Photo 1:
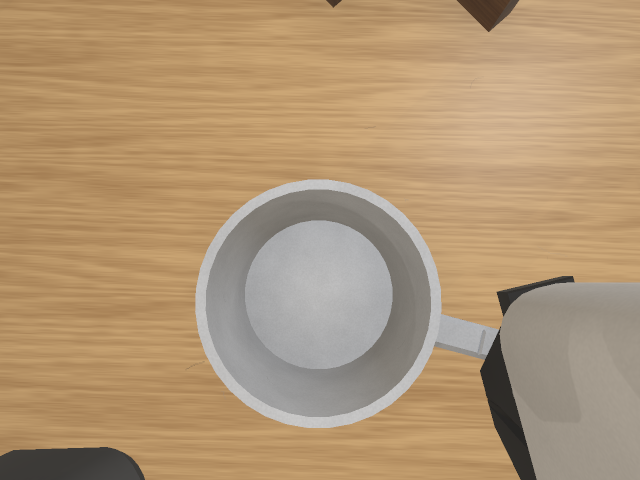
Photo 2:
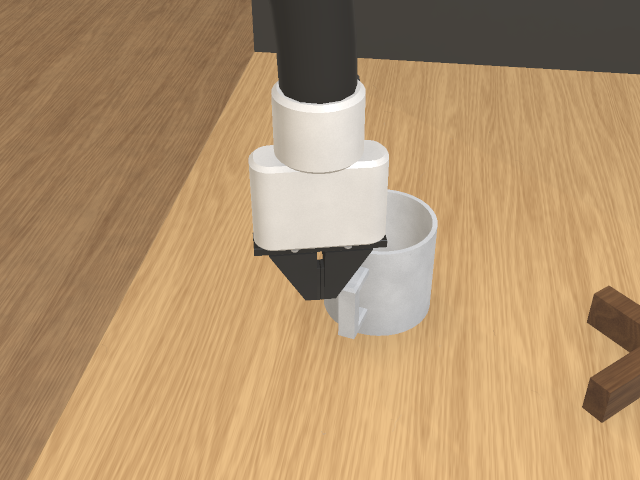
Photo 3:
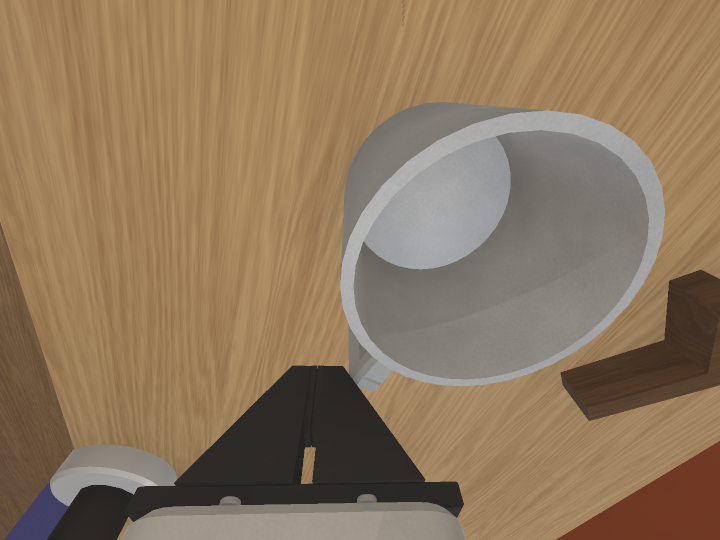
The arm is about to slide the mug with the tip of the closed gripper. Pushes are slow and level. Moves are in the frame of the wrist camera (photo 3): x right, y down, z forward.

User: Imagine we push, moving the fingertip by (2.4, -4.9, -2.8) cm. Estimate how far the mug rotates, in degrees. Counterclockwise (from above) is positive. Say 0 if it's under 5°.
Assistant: -19

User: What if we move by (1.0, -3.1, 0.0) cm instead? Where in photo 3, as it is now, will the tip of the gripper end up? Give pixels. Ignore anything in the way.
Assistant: (343, 298)

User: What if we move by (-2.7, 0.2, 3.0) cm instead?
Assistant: (273, 356)

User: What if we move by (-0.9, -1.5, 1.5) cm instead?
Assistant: (304, 330)
